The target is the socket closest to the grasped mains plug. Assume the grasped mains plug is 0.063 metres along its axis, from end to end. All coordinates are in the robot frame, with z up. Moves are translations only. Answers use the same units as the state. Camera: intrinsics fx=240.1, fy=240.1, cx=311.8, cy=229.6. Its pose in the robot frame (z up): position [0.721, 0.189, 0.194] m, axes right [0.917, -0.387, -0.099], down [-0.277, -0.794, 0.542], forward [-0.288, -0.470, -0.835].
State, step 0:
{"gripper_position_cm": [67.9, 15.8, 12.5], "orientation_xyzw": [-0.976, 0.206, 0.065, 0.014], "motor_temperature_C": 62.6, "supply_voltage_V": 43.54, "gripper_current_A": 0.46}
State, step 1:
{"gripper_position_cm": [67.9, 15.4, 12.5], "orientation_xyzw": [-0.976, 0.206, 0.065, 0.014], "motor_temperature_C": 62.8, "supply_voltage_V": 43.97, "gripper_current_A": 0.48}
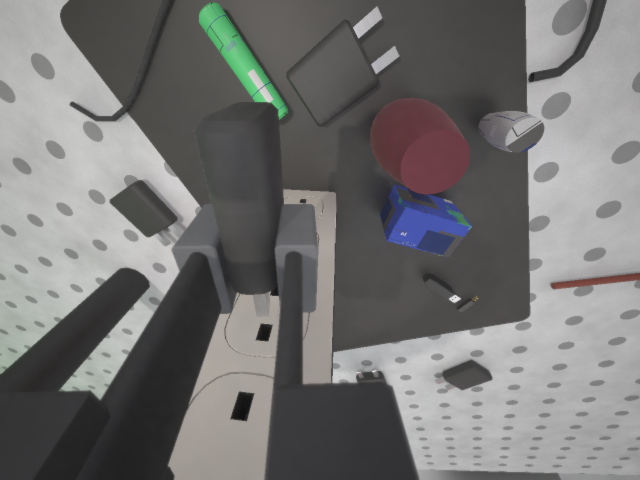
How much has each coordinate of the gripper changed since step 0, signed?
[0.0, -0.4, 0.0]
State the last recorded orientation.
[-0.976, 0.206, 0.065, 0.014]
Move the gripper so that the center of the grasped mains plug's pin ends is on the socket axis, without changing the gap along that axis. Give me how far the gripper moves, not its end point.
[0.0, 0.0, 0.0]
